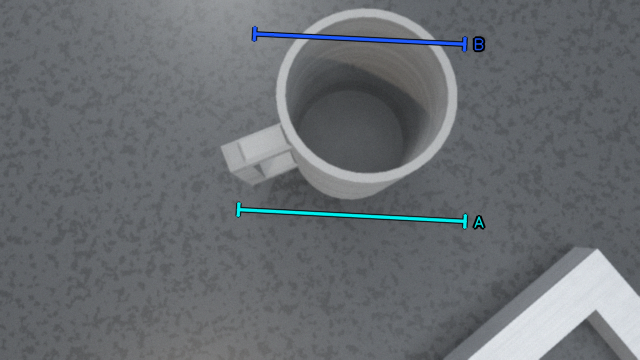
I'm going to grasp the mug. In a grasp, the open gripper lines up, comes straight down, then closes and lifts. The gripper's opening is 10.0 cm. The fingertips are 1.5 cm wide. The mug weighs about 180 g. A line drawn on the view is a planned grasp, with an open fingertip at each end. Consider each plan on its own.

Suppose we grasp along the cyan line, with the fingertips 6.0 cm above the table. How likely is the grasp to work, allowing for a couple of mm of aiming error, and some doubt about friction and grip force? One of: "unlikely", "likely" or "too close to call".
unlikely

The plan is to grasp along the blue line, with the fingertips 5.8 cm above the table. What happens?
It slips out as the fingers close.
